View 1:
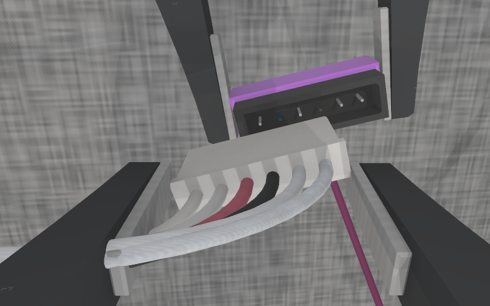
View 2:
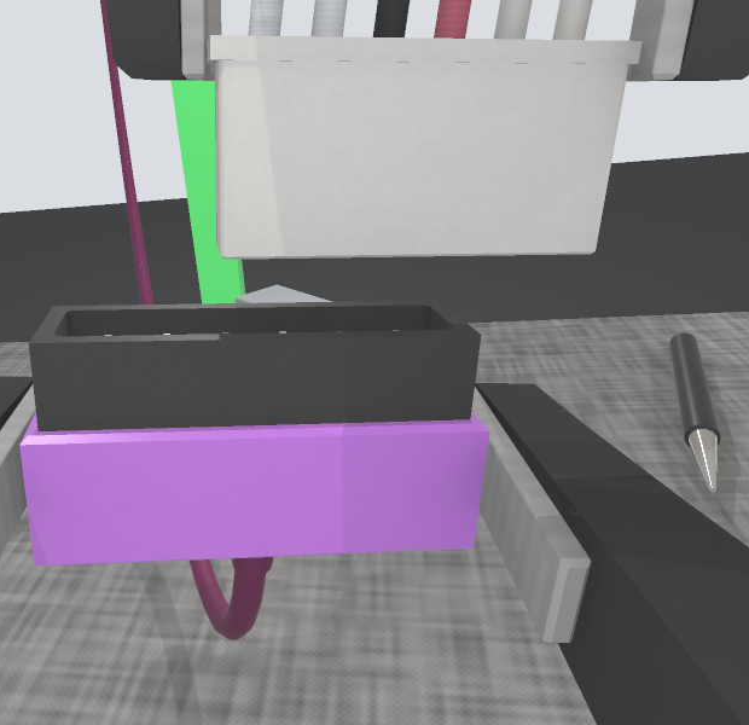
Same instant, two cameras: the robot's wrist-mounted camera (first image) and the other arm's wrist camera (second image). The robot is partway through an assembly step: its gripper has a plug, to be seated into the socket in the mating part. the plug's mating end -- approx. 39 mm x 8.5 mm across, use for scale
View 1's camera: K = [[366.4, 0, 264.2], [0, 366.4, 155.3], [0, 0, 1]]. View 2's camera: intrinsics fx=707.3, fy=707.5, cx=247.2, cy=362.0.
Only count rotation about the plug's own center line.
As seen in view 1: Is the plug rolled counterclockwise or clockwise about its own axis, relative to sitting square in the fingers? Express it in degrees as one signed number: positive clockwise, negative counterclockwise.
-15
